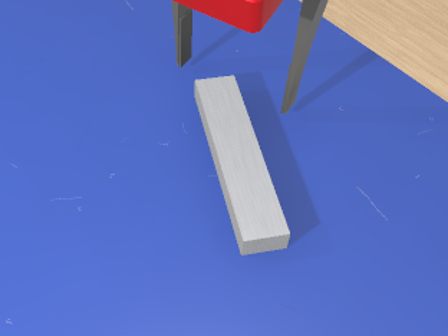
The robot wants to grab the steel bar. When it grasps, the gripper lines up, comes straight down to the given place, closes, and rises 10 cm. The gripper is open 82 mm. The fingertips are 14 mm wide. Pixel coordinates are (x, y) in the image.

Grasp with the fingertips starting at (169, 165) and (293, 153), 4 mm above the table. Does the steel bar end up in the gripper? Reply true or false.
true
